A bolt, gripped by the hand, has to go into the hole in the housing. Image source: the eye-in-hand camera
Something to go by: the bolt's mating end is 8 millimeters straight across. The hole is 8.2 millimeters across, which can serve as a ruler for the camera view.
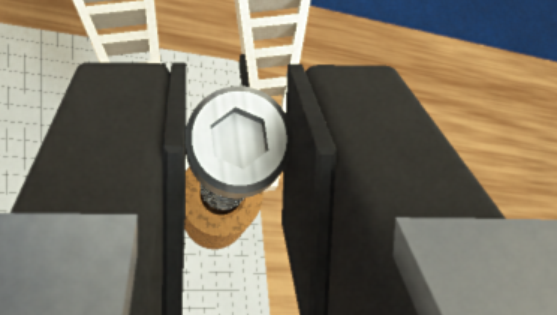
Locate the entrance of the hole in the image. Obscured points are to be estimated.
(221,193)
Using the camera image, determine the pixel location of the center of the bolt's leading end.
(223,186)
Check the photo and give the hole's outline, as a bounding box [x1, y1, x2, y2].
[199, 171, 242, 214]
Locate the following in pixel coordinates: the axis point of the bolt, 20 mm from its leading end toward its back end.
(228,171)
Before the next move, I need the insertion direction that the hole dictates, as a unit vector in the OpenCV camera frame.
[-0.01, 0.28, 0.96]
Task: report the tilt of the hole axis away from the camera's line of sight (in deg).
6.2°
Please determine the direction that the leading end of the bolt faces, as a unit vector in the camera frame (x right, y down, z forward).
[-0.01, 0.28, 0.96]
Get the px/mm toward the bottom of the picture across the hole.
5.2
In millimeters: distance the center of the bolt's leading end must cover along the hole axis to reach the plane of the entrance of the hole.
Hard to tell from nearly end-on: roughly 10 to 29 mm. A look from the side would settle it.
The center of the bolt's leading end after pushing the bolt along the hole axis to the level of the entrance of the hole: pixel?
(219,200)
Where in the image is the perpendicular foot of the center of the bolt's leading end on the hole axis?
(225,178)
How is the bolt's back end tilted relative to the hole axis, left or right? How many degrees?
Right, 0.2°
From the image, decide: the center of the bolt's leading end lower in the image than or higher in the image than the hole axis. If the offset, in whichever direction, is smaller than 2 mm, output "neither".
neither
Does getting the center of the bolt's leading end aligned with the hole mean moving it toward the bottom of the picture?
No
